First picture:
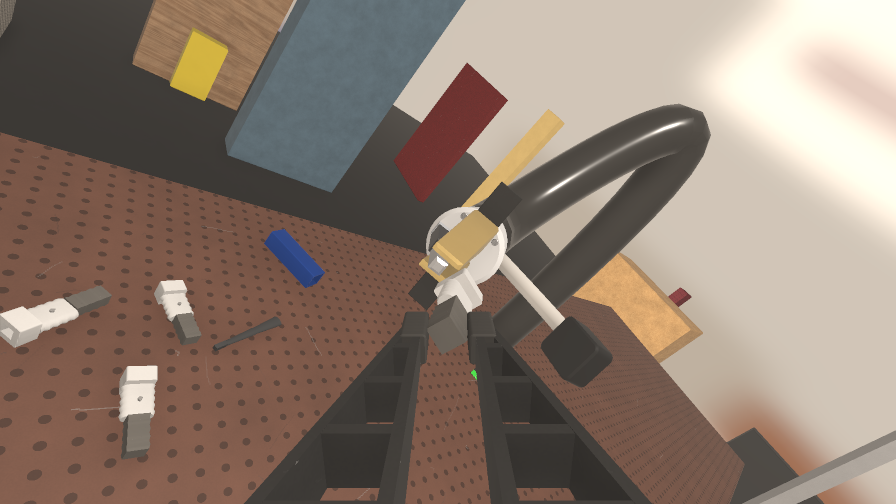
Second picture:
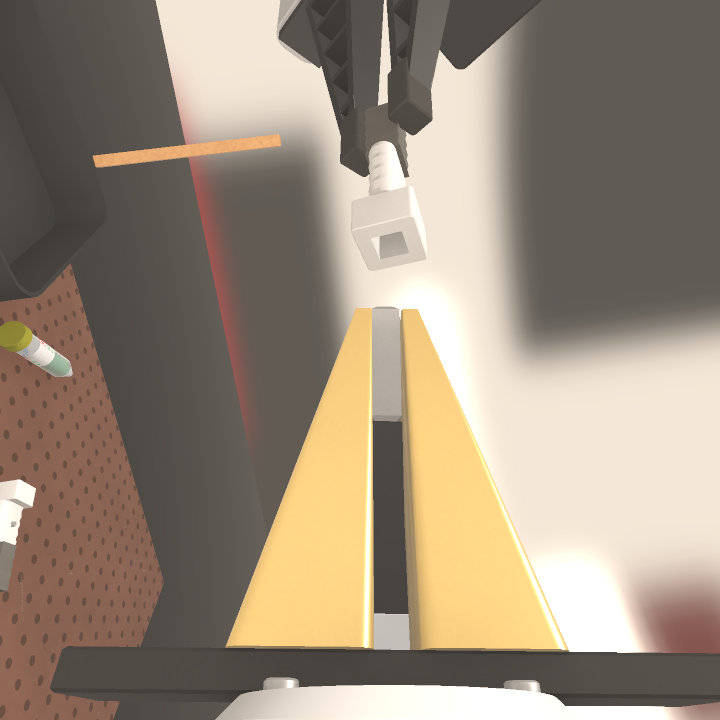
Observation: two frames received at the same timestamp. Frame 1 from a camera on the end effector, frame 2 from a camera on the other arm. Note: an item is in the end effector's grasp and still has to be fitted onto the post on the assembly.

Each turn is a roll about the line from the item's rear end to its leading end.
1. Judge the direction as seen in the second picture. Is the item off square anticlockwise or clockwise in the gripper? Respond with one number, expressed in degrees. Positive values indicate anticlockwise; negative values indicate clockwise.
-32
